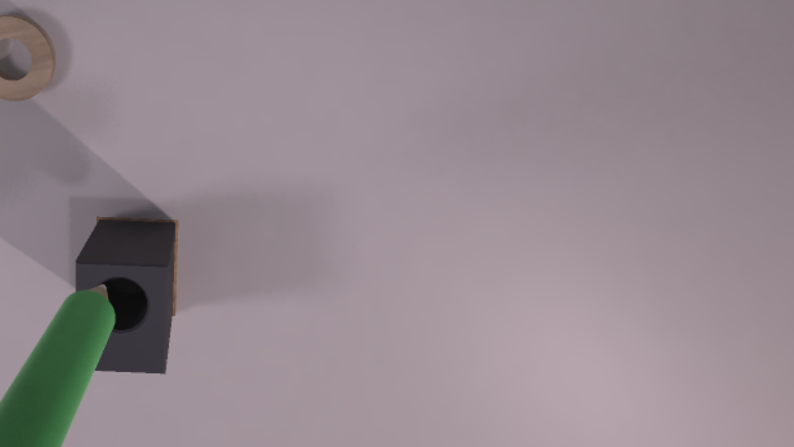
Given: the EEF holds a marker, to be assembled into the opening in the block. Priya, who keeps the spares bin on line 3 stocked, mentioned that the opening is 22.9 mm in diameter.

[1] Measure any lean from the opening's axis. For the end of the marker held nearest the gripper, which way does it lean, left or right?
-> left
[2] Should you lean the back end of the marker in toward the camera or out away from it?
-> toward
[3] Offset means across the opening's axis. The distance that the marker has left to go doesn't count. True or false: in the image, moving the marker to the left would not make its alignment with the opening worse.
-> False
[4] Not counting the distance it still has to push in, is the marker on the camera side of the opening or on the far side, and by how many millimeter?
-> On the camera side, 20 mm.
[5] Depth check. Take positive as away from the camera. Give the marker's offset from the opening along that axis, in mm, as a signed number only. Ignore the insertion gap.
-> -20
